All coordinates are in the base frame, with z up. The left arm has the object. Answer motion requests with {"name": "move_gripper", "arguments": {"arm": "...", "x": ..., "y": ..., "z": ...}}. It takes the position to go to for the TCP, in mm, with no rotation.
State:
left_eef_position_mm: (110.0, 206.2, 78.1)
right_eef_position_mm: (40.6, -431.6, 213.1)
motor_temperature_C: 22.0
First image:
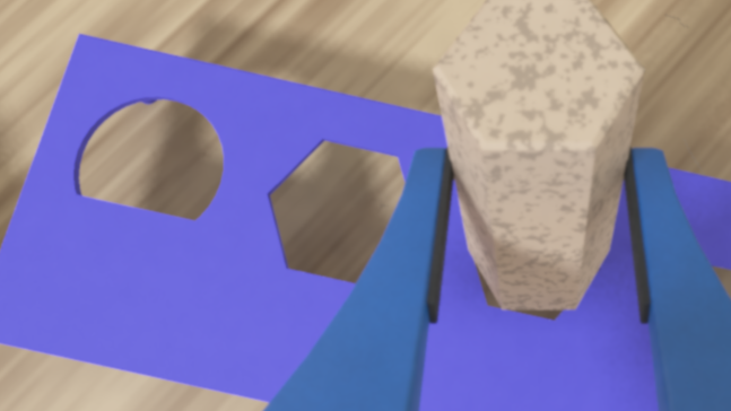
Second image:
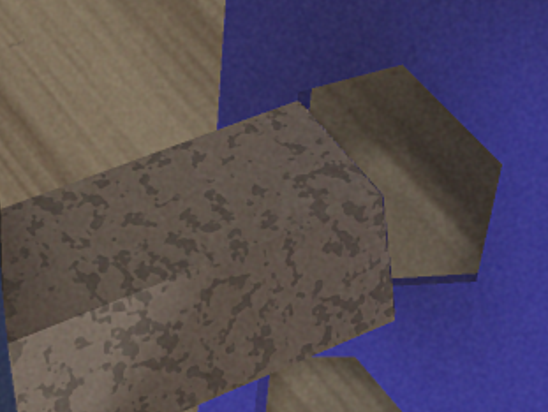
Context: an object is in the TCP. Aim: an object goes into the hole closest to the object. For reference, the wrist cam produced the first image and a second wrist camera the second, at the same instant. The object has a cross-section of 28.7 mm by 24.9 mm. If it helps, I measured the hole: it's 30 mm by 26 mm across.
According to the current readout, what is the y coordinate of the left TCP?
206.2

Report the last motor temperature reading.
22.0 C
